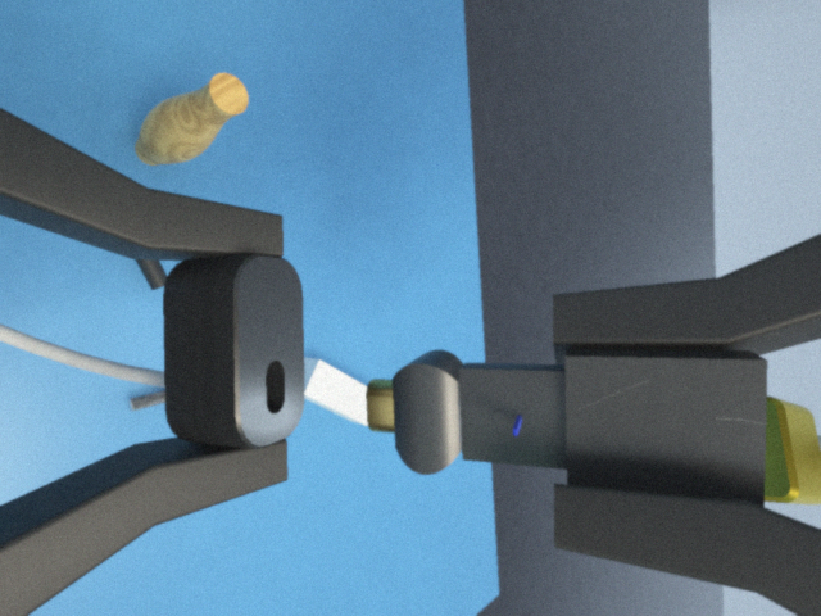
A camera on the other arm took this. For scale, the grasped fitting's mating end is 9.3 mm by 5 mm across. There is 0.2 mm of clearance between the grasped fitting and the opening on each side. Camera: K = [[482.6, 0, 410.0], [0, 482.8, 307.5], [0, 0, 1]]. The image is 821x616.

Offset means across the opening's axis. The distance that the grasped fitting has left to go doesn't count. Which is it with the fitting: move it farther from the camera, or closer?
Move it closer to the camera, 3.4 mm.

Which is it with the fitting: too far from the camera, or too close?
Too far from the camera, 3.4 mm.

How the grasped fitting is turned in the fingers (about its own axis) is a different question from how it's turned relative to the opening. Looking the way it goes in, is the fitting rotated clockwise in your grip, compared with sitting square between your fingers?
No

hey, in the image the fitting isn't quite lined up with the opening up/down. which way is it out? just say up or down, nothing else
down

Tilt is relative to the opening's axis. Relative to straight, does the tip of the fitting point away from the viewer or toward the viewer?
toward

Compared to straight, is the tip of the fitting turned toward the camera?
Yes

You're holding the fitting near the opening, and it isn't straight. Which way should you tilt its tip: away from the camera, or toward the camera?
away

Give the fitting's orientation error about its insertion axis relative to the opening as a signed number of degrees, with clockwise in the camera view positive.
-5°
